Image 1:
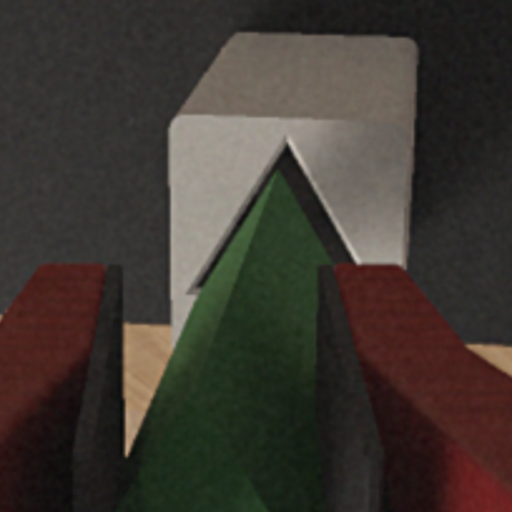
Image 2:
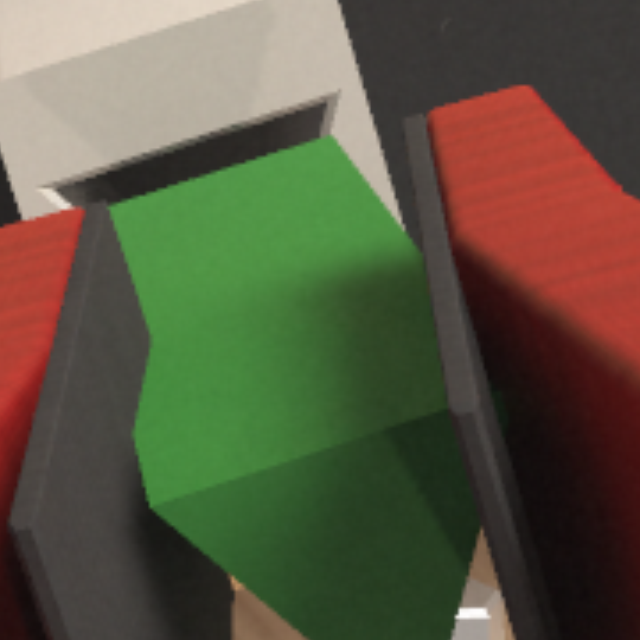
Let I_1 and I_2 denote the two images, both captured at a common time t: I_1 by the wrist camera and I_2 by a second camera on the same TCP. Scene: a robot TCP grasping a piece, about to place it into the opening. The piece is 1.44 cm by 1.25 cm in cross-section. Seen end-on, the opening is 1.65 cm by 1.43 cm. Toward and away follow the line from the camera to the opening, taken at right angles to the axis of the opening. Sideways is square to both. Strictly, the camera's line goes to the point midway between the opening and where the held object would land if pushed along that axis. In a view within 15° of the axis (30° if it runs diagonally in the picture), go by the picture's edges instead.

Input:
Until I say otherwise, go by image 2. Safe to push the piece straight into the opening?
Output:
Yes. It's lined up and straight, so push it straight in.
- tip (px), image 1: [277, 260]
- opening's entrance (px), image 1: [285, 245]
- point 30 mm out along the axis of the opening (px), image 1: [239, 389]
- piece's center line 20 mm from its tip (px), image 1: [246, 354]
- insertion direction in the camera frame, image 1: [0.16, -0.33, 0.93]
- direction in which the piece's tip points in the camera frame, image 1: [0.16, -0.33, 0.93]
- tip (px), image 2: [229, 243]
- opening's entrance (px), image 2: [215, 223]
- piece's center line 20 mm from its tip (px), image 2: [279, 352]
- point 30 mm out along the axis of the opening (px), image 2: [291, 391]
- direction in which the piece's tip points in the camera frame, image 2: [-0.14, -0.20, 0.97]
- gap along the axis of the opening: 0.42 cm
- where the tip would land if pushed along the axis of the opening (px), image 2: [220, 224]
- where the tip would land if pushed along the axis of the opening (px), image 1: [282, 244]
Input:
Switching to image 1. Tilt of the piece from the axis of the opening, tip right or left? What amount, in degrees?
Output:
0°
